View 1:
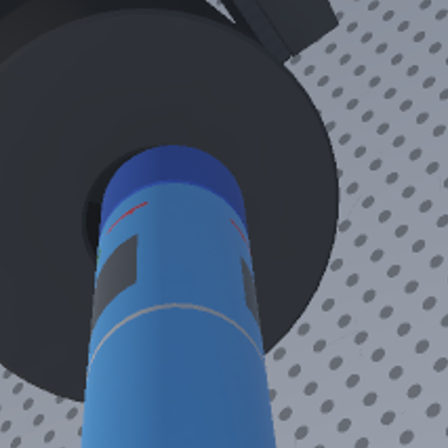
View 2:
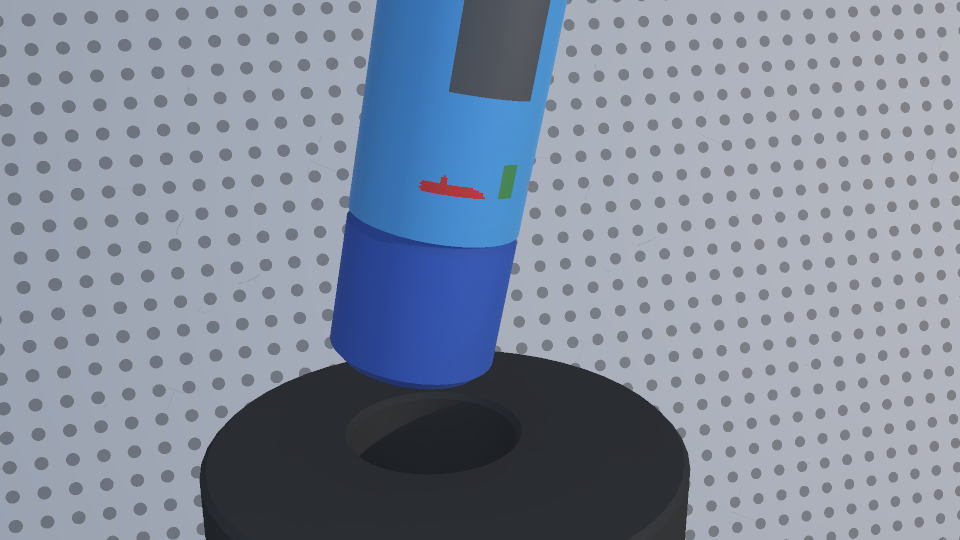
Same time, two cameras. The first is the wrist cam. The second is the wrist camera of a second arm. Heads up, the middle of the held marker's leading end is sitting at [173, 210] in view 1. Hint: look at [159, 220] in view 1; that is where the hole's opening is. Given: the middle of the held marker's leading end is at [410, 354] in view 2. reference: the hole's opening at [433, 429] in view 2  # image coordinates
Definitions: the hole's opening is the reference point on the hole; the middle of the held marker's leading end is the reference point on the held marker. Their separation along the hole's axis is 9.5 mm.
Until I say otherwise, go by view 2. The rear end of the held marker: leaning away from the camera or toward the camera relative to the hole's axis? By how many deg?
3 degrees toward
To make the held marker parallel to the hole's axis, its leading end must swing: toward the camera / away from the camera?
Toward
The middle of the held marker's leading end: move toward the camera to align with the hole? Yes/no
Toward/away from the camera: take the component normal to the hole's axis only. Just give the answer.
No
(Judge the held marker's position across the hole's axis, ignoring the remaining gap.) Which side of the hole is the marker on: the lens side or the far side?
the lens side
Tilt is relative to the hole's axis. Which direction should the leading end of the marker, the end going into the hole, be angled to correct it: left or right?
right
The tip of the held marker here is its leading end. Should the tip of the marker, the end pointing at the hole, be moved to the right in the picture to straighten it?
Yes
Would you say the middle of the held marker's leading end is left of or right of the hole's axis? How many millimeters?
2 mm left
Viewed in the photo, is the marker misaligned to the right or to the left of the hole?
Left
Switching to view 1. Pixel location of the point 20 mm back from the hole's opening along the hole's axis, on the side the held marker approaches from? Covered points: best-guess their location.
[193, 273]
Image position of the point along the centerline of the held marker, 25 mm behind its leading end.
[175, 296]
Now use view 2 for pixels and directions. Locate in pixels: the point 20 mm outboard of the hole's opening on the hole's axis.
[430, 238]
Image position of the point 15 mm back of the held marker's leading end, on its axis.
[436, 203]
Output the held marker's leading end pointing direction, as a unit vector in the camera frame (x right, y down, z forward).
[-0.18, 0.93, 0.32]
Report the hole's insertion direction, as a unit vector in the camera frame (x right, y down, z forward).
[0.00, 0.96, 0.28]
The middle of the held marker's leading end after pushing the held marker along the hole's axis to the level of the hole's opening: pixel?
[412, 445]
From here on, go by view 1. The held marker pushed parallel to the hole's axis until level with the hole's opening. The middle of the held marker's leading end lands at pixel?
[157, 187]
